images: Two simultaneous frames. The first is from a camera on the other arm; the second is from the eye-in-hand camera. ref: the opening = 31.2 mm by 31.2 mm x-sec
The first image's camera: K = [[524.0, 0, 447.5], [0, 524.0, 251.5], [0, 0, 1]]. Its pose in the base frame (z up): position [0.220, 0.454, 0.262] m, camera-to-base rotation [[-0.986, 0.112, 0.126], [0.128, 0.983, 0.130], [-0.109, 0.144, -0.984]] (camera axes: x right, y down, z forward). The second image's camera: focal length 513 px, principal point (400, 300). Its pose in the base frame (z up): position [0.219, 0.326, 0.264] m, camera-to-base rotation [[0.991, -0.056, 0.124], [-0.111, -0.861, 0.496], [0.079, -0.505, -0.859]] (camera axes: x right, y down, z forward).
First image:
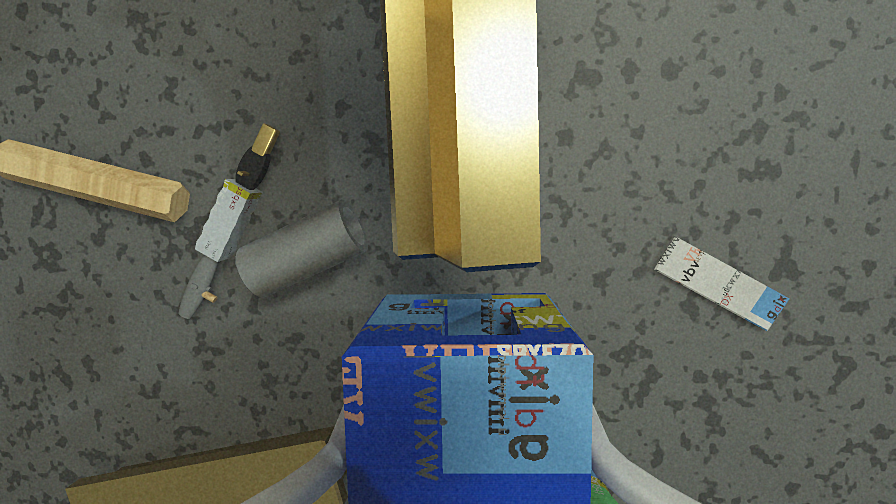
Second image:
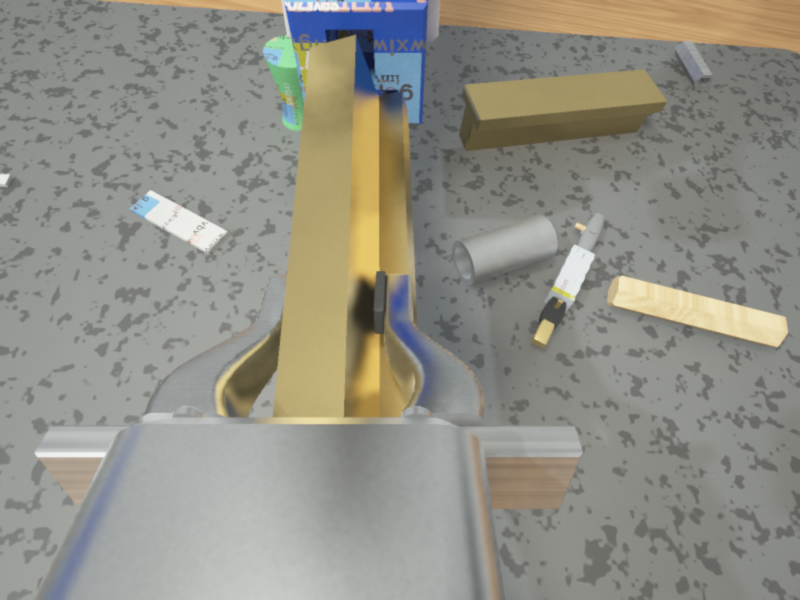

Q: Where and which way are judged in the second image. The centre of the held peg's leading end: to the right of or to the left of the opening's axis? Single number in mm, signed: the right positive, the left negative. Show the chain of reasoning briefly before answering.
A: Tip at (350, 81), opening at (352, 72)
Gap along the axis ≈ 13.0 mm
Pushed straight in, it lands at (352, 55)
Its miss has a component of 2.0 px to the left
Scale that way ≈ 2.98 px/mm
Offset = 2.0 / 2.98 = 0.7 mm
Final answer: -0.7
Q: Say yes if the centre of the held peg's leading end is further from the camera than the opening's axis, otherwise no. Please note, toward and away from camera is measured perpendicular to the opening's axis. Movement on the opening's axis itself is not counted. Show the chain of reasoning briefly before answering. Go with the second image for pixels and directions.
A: The second image: tip at (350, 81), opening at (352, 72)
The first image: tip at (477, 260), opening at (478, 314)
Let g be the gap along the axis, d the offset away from the second image's camera, and s the offset to the right in the second image
s ≈ -0.7 mm
In the second image it looks 2.7 mm out along the axis: 0.6 g + 0.8 d = 2.7
In the first image it looks 11.0 mm out along the axis: 0.97 g + 0.24 d + 0.03 s = 11.0
Solving: g = 12.9 mm, d = -6.3 mm
Final answer: no
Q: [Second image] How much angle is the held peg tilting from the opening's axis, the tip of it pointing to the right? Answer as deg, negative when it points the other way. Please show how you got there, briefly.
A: Tip at (350, 81)
50 mm back along its center line: (345, 203)
If it were straight, that would be at (341, 202)
The difference has a component of 4.3 px to the right
At about 3.69 px/mm, that's 4.3 / 3.69 = 1.2 mm
Its rear end leans asin(1.2 / 50) = 1° that way, so its tip points to the left
Final answer: -1
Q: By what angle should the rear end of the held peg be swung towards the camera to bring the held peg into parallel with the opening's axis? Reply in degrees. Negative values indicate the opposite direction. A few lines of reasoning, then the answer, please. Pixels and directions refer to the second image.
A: Tip at (350, 81)
50 mm back along its center line: (345, 203)
If it were straight, that would be at (341, 202)
The difference has a component of 0.6 px further from the camera
At about 2.4 px/mm, that's 0.6 / 2.4 = 0.2 mm
Its rear end leans asin(0.2 / 50) = 0° that way
Final answer: 0
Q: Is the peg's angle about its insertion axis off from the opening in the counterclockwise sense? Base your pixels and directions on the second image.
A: Yes.
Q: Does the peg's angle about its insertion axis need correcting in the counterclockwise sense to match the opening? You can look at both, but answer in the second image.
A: No.
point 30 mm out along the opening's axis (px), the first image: (477, 175)
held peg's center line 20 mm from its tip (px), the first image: (474, 160)
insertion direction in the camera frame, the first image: [0.02, 0.99, 0.13]
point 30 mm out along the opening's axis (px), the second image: (348, 134)
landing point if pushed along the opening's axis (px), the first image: (478, 322)
